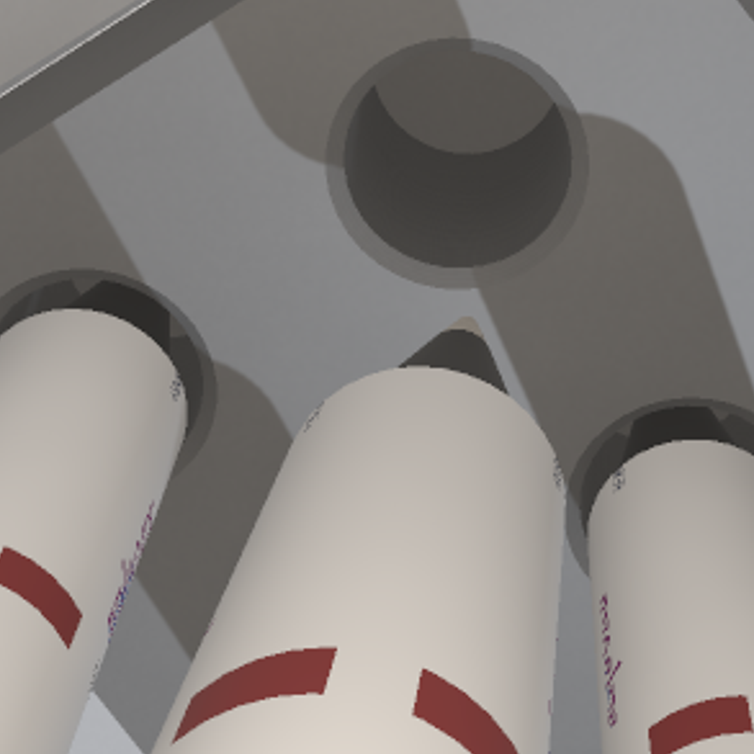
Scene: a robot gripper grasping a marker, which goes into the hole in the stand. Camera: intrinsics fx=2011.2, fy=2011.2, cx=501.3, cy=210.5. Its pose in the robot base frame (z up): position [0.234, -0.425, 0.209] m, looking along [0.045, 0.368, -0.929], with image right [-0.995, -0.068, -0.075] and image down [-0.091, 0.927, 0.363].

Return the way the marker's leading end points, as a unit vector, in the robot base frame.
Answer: [0.01, 0.14, -0.99]

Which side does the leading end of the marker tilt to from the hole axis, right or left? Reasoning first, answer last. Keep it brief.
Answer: Leading end at [467, 326]
50 mm back along its center line: [406, 567]
If it were straight, that would be at [446, 637]
The difference has a component of 46.0 px left
At about 16.55 px/mm, that's 46.0 / 16.55 = 2.8 mm
Its back end leans asin(2.8 / 50) = 3° that way, so its leading end points right
Answer: right

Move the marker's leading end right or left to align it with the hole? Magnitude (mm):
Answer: left, 1.9 mm

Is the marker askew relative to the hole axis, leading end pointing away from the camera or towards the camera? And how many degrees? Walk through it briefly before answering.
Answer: Leading end at [467, 326]
50 mm back along its center line: [406, 567]
If it were straight, that would be at [446, 637]
The difference has a component of 65.3 px towards the camera
At about 14.61 px/mm, that's 65.3 / 14.61 = 4.5 mm
Its back end leans asin(4.5 / 50) = 5° that way, so its leading end points away from the camera
Answer: away, 5 degrees

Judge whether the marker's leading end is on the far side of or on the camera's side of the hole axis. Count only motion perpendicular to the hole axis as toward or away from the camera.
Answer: far side

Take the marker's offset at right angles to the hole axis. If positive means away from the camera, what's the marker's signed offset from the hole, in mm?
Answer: +11.8 mm

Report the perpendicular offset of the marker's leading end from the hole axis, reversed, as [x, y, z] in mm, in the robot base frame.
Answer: [1.8, -11.8, -0.4]

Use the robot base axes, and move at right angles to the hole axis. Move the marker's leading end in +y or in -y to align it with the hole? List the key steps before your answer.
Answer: Move right ≈ -1.9 mm, along [-1.00, 0.01, -0.06]
Move away from the camera ≈ -11.8 mm, along [0.01, 1.00, 0.05]
y: -1.9 × 0.01 + -11.8 × 1.0 = -11.8 mm
Answer: -y
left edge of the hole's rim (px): [342, 157]
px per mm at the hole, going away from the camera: 11.1
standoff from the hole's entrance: 7.0 mm
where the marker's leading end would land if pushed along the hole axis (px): [469, 296]
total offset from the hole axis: 12.0 mm
